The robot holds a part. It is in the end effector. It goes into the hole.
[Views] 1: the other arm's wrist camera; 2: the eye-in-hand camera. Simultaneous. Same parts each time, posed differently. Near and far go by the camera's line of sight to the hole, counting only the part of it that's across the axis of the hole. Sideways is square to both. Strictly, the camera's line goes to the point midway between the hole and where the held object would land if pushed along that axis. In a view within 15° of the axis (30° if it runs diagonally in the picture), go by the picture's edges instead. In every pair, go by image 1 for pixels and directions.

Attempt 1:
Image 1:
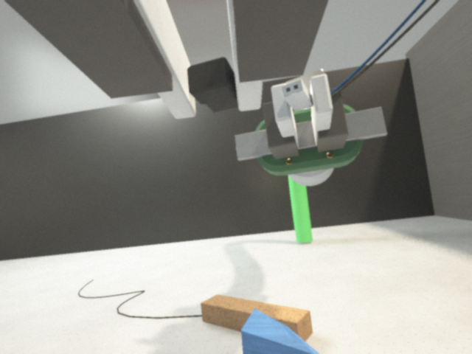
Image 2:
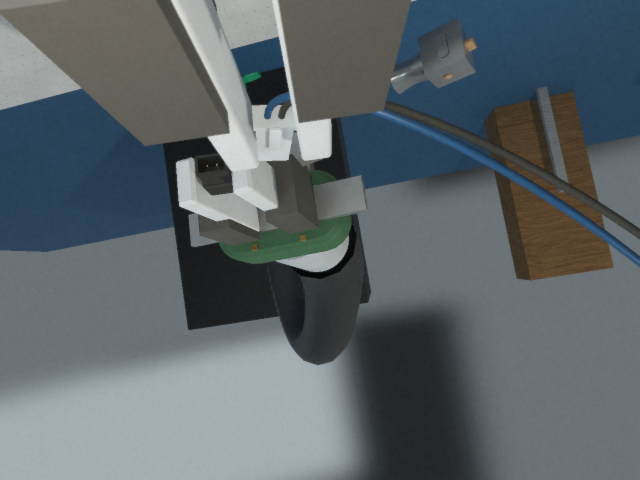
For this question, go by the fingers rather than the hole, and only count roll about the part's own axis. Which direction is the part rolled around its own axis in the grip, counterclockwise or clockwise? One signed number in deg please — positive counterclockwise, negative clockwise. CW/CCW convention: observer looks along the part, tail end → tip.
-2.9

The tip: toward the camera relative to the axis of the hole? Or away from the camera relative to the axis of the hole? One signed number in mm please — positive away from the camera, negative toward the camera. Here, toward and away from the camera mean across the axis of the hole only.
+3.4

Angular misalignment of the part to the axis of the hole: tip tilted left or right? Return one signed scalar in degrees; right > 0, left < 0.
-10.5

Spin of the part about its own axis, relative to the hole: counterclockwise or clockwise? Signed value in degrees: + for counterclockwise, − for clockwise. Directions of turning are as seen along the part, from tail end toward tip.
-2.6

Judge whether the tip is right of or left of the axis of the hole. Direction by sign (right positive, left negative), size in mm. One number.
+32.1

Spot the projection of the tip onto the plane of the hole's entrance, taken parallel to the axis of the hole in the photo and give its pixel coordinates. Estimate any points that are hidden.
x=287, y=61

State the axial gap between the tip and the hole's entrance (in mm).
26.3 mm

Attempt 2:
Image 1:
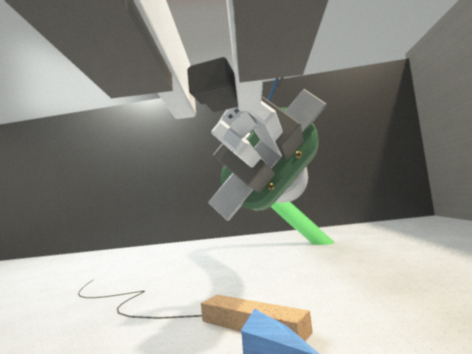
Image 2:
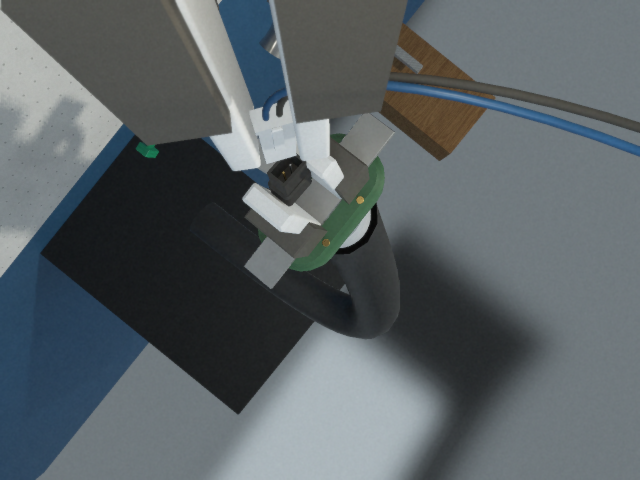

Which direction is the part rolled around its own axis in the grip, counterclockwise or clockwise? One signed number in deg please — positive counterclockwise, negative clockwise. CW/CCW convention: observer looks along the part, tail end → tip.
+9.6

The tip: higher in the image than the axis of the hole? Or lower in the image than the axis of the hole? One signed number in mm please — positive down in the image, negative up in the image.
+2.2

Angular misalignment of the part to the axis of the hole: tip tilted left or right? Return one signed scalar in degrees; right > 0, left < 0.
-0.1

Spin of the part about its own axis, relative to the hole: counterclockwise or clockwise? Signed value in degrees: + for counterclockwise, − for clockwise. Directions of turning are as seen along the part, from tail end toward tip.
-32.3

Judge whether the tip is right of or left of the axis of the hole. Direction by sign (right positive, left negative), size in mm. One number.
+0.2

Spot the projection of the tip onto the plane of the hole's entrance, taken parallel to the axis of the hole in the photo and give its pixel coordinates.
x=226, y=104

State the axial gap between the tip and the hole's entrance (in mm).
11.7 mm

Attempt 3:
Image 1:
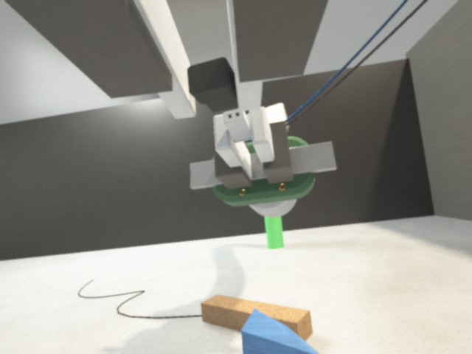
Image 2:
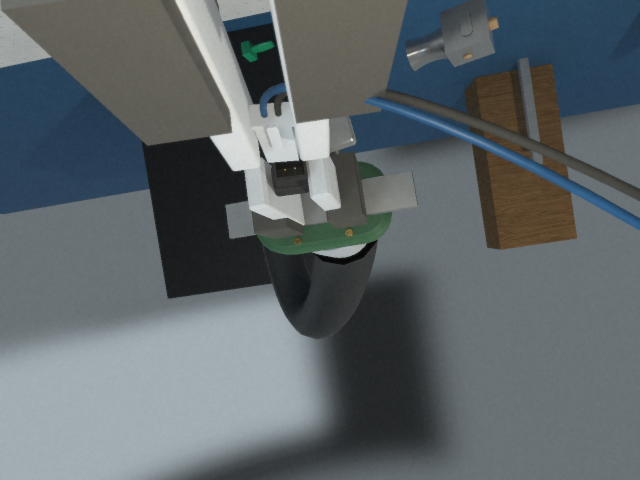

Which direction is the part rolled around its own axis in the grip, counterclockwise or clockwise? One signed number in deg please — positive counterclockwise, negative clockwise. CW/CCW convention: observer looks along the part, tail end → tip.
-4.1

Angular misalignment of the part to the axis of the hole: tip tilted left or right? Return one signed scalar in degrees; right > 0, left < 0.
+6.0

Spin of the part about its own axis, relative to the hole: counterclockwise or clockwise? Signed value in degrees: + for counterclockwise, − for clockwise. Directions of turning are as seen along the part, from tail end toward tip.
-4.1

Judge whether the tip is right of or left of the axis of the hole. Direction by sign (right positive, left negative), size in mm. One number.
-1.7

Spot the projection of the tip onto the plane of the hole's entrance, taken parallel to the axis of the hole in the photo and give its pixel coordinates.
x=222, y=101

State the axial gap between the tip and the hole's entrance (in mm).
18.8 mm
